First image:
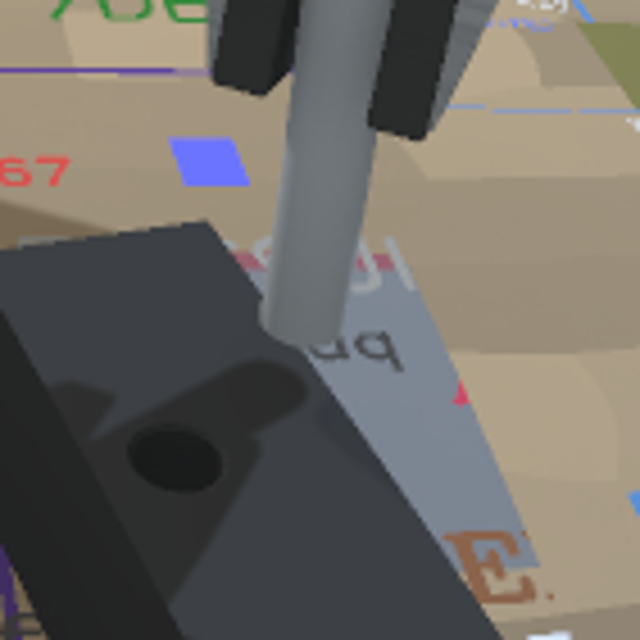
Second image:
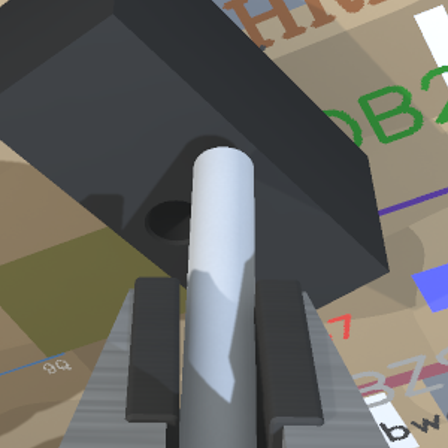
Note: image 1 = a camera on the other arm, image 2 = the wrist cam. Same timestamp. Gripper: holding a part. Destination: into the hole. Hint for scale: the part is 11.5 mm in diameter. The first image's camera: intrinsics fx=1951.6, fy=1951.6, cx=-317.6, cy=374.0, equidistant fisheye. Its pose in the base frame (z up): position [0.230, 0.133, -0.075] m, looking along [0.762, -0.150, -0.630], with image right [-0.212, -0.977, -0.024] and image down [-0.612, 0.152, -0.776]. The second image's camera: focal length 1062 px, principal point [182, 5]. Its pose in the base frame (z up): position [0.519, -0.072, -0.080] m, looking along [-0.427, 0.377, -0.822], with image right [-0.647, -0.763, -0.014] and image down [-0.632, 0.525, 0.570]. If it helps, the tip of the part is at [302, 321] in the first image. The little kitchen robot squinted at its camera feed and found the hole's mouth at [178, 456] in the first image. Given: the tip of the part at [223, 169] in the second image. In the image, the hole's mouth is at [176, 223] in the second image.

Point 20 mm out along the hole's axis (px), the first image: [200, 332]
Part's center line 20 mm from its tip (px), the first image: [322, 196]
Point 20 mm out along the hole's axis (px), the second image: [174, 298]
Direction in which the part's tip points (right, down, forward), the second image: [0.05, -0.59, 0.81]
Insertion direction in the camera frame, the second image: [0.01, -0.57, 0.82]
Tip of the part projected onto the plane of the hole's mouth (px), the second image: [222, 138]
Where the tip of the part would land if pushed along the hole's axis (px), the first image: [291, 371]

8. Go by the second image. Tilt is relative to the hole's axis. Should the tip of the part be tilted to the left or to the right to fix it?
The tip should be tilted to the left.

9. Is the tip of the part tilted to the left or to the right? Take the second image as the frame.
The tip is tilted to the right.

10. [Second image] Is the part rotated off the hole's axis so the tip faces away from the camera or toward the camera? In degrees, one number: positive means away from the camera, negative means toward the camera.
-1

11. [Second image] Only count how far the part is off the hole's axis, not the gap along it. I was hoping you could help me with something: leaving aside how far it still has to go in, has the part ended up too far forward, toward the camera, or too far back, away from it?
forward

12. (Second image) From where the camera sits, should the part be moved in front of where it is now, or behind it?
behind

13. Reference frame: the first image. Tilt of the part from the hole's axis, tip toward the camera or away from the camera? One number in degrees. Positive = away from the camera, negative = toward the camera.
1

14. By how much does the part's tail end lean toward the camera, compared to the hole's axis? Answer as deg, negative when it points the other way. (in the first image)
1
